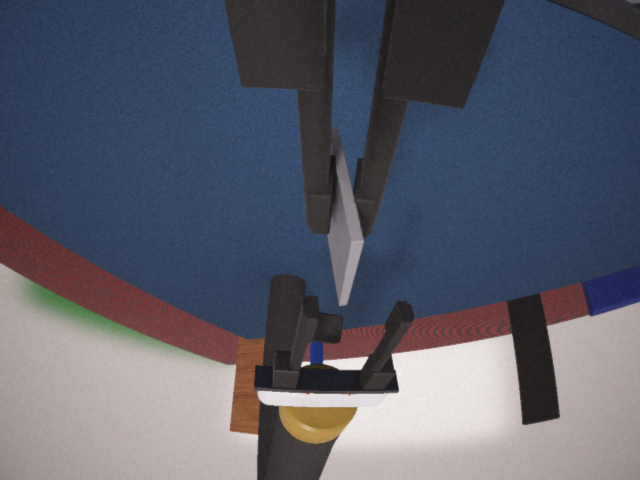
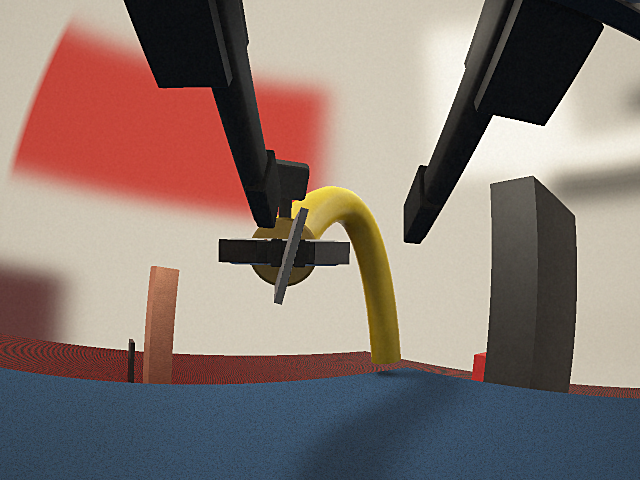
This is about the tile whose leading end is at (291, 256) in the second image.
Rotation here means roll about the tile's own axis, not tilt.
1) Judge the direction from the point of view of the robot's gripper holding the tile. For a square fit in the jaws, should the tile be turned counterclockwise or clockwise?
clockwise
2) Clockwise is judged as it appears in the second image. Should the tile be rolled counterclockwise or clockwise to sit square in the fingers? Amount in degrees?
15 deg counterclockwise
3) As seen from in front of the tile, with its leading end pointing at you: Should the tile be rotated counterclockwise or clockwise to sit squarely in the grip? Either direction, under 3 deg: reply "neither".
counterclockwise
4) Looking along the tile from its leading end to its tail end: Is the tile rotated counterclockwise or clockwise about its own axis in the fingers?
clockwise
